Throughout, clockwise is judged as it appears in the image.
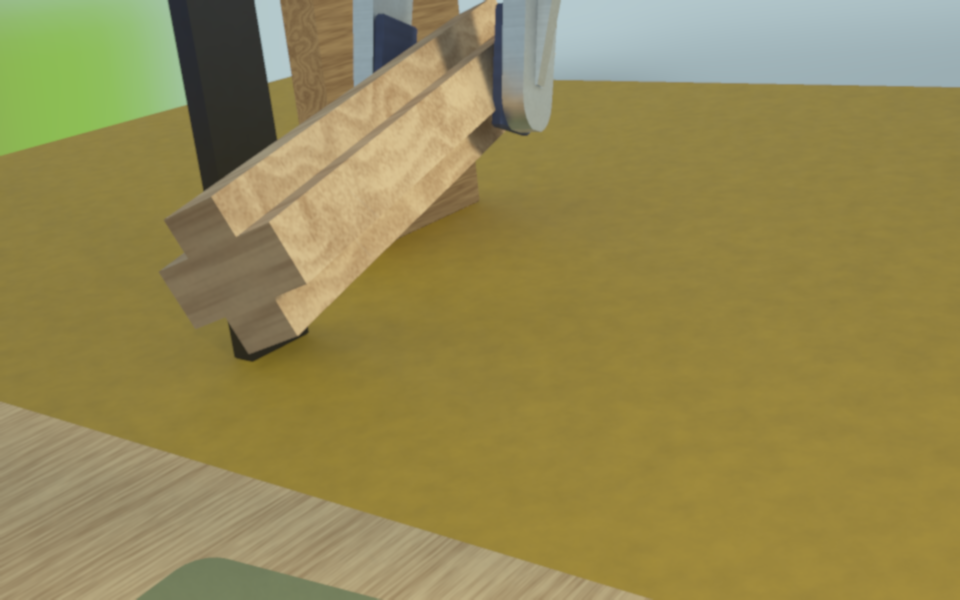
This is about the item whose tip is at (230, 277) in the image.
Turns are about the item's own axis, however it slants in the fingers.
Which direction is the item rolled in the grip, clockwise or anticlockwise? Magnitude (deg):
19° anticlockwise
